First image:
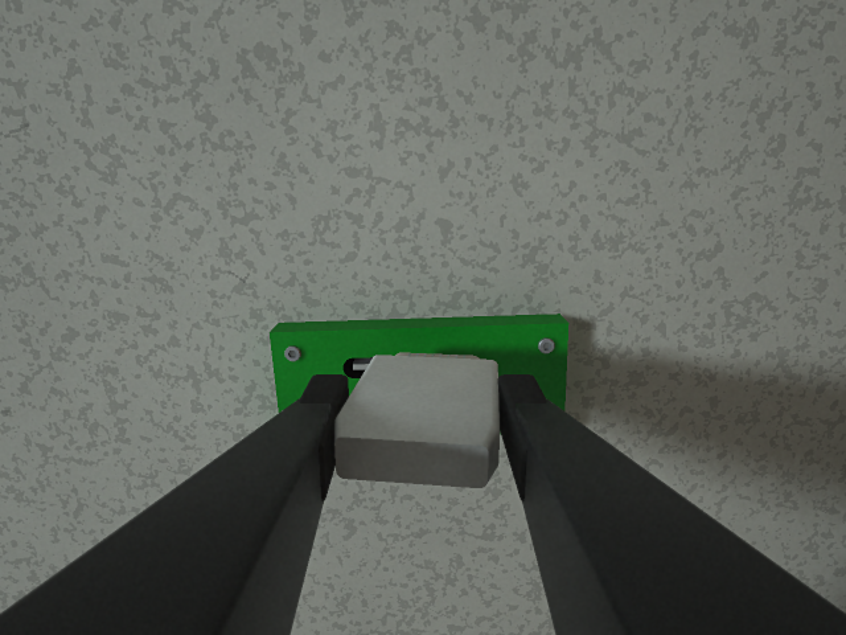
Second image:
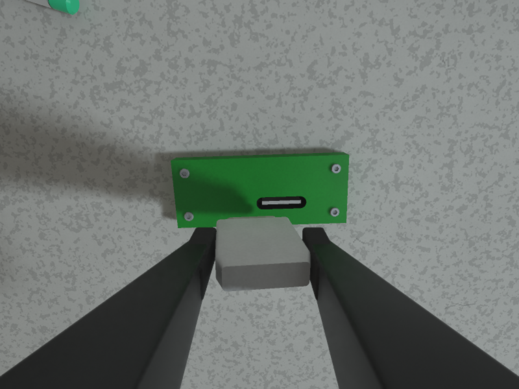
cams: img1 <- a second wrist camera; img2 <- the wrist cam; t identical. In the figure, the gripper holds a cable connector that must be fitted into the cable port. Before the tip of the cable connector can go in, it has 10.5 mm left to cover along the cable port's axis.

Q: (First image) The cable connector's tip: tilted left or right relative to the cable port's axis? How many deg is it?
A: right, 7 degrees
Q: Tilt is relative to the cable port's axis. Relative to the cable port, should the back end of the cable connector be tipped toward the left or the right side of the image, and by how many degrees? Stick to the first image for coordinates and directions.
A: Toward the right side, 7 degrees
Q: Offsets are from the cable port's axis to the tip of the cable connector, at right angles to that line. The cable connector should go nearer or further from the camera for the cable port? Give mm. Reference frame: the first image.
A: Further, 6 mm.
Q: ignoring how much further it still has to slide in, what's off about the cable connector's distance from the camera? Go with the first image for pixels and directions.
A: it's too close
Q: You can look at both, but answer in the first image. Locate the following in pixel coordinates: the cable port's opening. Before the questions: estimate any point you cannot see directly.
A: [385, 367]
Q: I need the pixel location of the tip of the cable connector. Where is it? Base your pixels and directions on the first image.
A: [437, 363]
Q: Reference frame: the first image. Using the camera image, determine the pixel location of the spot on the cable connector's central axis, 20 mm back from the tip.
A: [427, 399]
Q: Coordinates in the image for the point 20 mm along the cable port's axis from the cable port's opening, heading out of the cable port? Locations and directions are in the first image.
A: [379, 400]
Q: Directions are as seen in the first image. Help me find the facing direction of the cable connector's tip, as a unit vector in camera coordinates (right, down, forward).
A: [0.12, -0.27, 0.95]
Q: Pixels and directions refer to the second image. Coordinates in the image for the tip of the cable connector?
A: [251, 222]
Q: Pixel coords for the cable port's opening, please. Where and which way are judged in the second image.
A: [281, 202]
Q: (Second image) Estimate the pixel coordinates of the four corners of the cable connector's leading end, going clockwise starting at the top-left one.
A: [225, 217], [276, 215], [276, 226], [225, 228]
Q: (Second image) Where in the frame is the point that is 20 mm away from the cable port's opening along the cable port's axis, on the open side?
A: [285, 218]
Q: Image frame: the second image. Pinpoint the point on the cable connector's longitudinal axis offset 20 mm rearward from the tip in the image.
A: [256, 241]
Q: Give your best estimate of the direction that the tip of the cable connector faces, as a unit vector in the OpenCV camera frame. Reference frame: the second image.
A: [-0.12, -0.25, 0.96]
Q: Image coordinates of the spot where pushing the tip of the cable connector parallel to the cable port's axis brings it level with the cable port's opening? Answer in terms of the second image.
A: [251, 213]
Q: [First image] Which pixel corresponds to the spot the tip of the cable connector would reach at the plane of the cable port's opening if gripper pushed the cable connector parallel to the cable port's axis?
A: [436, 348]
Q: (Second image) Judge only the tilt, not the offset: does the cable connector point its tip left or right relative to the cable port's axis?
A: left
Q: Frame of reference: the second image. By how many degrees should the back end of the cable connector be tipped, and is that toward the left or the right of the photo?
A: 7°, toward the left.
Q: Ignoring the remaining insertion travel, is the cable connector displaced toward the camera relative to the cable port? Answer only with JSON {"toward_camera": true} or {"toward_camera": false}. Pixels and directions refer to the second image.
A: {"toward_camera": false}
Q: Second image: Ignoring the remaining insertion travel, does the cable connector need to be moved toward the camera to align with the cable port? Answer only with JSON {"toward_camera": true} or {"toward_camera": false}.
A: {"toward_camera": true}
